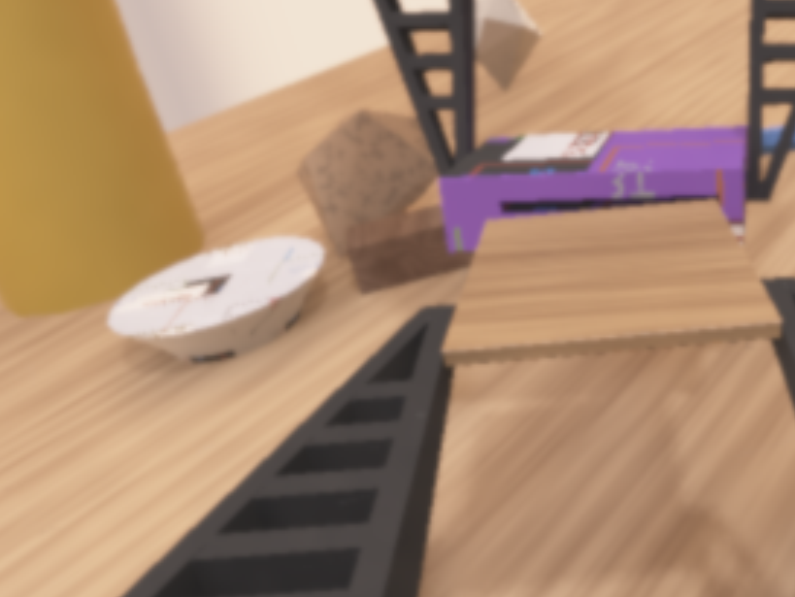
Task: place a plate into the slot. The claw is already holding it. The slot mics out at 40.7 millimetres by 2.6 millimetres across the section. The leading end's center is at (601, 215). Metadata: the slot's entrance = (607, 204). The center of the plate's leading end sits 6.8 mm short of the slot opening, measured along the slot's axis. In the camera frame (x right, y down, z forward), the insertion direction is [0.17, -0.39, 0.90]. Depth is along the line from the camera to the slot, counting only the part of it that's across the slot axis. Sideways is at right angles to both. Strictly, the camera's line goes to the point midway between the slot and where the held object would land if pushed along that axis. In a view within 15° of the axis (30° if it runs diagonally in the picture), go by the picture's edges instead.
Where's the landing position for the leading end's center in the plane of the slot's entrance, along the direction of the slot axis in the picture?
(607, 204)
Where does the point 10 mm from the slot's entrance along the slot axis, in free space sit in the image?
(598, 221)
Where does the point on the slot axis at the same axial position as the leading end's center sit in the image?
(601, 216)
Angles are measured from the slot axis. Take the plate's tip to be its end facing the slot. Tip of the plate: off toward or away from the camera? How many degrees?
Away, 7°
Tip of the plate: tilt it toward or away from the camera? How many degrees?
Toward, 7°
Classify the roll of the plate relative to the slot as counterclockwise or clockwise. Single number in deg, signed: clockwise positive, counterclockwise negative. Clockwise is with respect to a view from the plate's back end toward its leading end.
0
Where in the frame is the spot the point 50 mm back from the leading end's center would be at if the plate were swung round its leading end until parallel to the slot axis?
(536, 335)
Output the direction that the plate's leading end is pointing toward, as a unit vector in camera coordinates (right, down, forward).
[-0.01, -0.37, 0.93]
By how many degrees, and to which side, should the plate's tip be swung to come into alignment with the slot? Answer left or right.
9 degrees, right
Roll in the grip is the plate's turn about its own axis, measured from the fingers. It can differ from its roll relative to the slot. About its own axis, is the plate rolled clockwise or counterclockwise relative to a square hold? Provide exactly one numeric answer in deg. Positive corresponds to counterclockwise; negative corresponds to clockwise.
0
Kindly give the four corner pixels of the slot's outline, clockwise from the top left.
(499, 201), (719, 194), (720, 208), (501, 214)
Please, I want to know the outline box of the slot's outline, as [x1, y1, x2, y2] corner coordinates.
[499, 194, 720, 214]
